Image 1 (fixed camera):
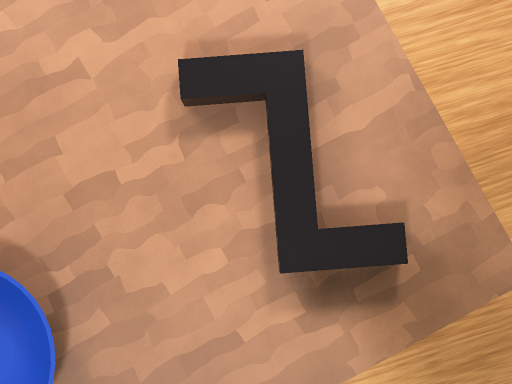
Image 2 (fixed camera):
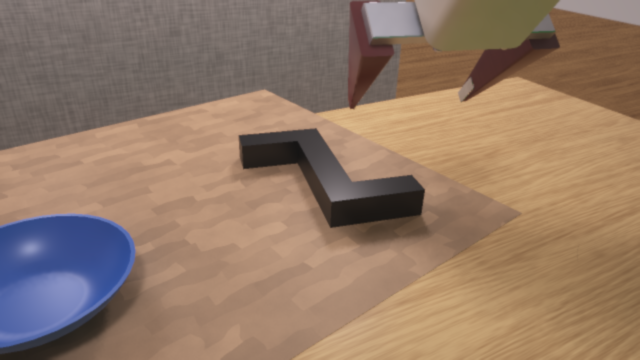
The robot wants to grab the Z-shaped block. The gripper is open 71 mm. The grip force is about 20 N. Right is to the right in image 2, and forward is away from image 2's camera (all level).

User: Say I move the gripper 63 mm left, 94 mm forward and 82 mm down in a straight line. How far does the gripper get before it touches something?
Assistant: All the way
